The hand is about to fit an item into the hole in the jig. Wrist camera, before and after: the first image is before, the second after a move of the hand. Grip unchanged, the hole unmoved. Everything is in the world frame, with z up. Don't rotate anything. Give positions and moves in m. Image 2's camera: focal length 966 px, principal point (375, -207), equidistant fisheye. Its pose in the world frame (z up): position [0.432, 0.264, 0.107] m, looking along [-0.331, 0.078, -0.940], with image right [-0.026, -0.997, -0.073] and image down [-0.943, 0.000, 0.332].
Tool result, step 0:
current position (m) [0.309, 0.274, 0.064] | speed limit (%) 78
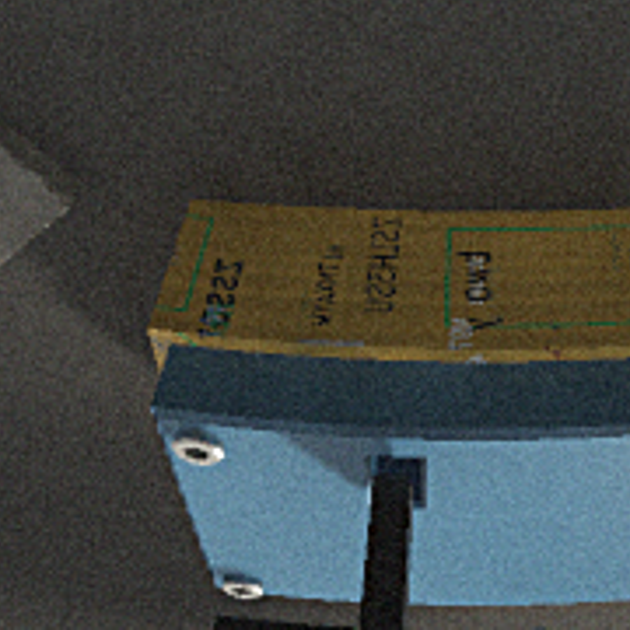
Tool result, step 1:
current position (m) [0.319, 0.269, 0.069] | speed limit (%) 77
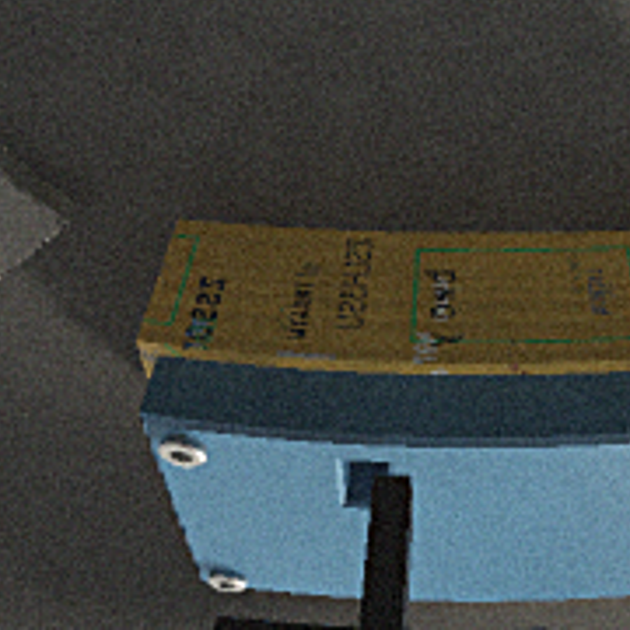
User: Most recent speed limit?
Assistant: 77%

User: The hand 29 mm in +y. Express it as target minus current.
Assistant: [0.000, 0.029, 0.000]
